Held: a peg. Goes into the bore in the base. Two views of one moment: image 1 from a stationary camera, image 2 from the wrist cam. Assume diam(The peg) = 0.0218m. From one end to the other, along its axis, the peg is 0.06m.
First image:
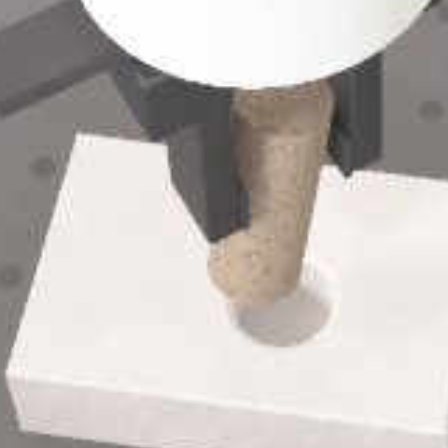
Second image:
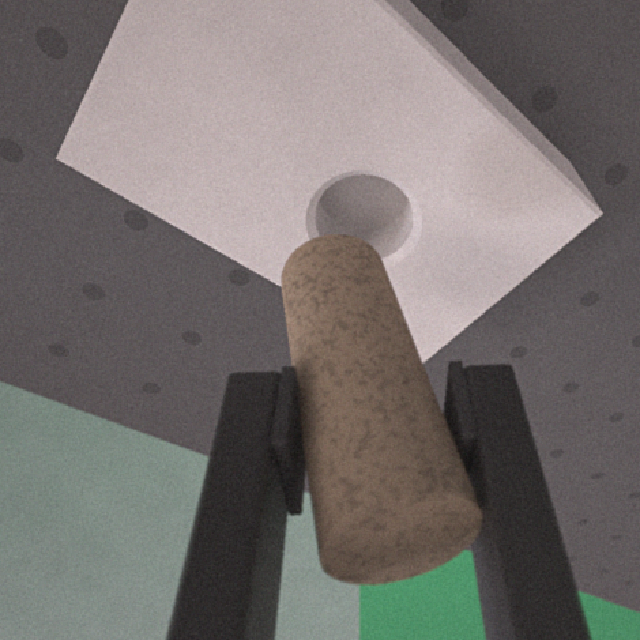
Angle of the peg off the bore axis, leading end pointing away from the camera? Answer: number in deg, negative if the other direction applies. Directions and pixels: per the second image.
2
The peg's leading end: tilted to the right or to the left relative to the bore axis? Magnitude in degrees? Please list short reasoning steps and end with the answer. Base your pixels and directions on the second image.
Leading end at x=334, y=279
50 mm back along its center line: x=386, y=477
If it were straight, that would be at x=322, y=489
The difference has a component of 63.1 px to the right
At about 7.01 px/mm, that's 63.1 / 7.01 = 9.0 mm
Its rear end leans asin(9.0 / 50) = 10° that way, so its leading end points to the left
Answer: left, 10°
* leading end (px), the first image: x=254, y=265
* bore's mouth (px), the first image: x=283, y=297
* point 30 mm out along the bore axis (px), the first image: x=278, y=233
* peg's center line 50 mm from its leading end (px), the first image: x=278, y=127
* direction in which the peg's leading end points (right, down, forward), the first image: [-0.17, 0.73, 0.66]
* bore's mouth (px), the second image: x=364, y=225
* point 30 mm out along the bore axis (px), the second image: x=366, y=304
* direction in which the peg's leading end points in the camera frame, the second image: [-0.25, -0.65, 0.72]
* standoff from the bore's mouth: 21.4 mm
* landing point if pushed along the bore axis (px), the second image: x=336, y=225
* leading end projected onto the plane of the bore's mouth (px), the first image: x=259, y=311
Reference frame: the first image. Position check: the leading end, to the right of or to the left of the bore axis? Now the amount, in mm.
left, 6.0 mm
